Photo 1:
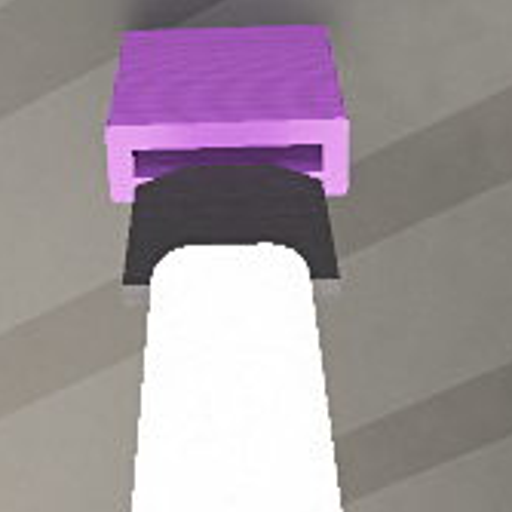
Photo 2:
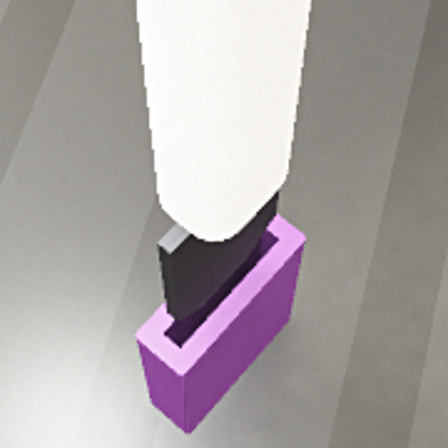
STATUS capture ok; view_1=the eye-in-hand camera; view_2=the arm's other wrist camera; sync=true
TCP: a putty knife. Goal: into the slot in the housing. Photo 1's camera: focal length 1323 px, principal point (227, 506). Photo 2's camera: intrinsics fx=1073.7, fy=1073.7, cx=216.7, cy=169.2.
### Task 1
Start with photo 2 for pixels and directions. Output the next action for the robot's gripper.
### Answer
It's lined up and straight, so push it straight in.

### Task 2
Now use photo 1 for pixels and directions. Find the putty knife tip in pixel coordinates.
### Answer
(228, 168)

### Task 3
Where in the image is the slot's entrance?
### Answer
(228, 161)

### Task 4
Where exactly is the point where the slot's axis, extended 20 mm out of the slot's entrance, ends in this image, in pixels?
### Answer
(229, 220)

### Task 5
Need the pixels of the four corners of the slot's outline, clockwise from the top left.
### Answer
(132, 150), (323, 143), (323, 171), (134, 178)

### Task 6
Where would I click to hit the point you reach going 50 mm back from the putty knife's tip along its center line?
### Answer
(232, 347)

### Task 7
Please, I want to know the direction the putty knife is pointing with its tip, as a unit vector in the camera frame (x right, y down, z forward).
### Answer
[-0.01, -0.58, 0.81]

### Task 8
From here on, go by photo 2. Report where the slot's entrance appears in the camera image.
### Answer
(222, 285)

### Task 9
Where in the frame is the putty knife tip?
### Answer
(222, 279)

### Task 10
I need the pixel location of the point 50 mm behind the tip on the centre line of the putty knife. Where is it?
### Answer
(224, 141)

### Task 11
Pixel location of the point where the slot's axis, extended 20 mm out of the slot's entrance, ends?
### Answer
(222, 240)

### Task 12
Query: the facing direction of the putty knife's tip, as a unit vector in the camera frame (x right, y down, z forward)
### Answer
[0.00, 0.44, 0.90]

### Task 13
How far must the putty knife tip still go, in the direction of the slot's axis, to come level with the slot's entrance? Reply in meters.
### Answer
0.0027 m

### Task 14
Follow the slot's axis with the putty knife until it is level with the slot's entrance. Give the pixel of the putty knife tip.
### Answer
(222, 285)

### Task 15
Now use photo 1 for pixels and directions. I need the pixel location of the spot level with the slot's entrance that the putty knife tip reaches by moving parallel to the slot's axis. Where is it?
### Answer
(228, 161)

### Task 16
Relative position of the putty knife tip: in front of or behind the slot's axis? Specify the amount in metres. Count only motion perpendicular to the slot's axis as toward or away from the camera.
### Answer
0.0000 m
